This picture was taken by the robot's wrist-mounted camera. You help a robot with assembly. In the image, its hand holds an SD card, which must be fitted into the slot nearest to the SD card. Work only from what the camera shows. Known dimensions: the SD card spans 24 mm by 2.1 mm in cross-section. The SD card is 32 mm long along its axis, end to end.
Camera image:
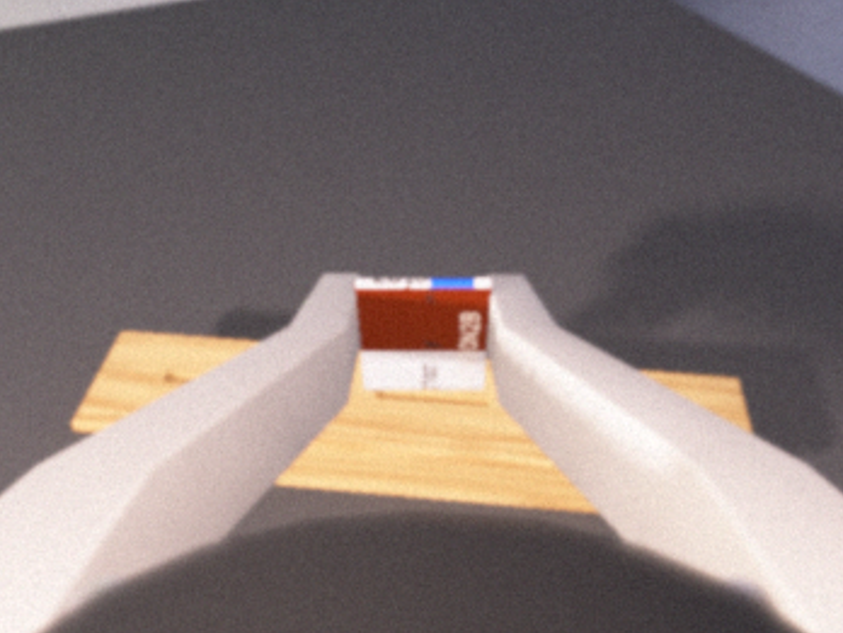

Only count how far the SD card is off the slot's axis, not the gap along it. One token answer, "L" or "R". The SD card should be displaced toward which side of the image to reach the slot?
R
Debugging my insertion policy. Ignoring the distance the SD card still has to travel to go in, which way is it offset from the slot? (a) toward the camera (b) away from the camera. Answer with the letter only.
a
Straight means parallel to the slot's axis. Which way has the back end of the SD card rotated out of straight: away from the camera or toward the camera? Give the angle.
Toward the camera, 9°
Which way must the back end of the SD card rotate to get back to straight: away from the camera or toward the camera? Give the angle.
Away from the camera, 9°
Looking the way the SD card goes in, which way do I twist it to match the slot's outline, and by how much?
Clockwise, 6°
